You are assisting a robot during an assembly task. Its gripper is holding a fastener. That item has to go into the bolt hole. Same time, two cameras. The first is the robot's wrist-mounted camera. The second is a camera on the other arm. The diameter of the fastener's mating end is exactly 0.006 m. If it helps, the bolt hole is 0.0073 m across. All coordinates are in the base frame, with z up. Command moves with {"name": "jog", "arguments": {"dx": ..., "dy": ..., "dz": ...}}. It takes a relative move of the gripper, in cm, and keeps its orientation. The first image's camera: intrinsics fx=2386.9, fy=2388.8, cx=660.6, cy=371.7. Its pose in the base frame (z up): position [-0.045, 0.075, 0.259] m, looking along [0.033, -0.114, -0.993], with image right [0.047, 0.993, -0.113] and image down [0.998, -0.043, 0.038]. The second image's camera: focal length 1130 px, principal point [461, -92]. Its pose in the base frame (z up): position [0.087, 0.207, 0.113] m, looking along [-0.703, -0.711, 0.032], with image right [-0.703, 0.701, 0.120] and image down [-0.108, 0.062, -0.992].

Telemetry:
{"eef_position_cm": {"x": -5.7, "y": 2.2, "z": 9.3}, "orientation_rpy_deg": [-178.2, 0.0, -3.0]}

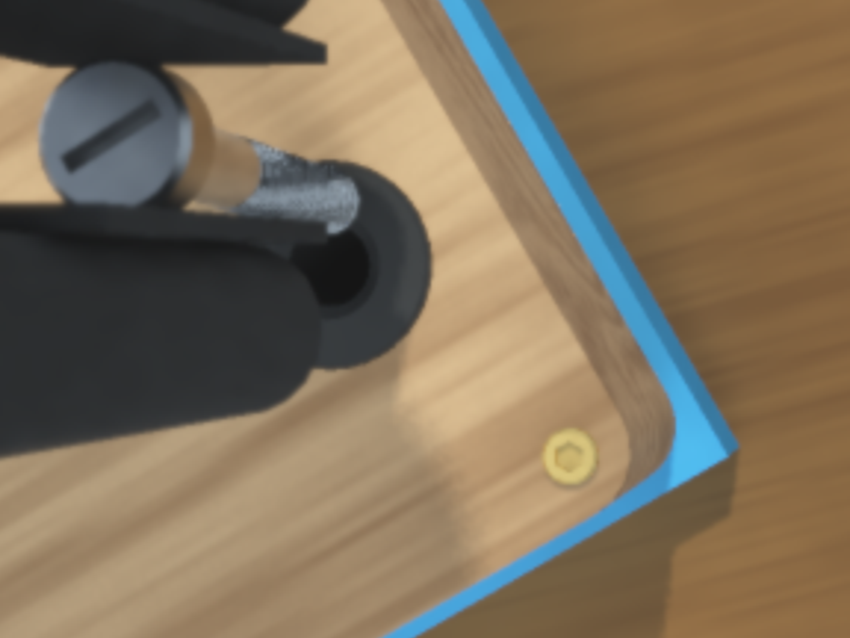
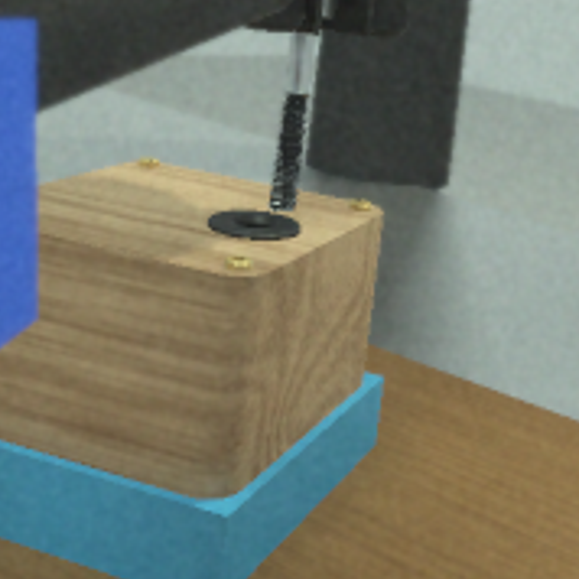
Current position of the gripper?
{"x": -5.7, "y": 2.2, "z": 9.3}
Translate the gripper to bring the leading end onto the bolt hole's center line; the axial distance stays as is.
{"name": "jog", "arguments": {"dx": 0.5, "dy": -0.1, "dz": 0.0}}
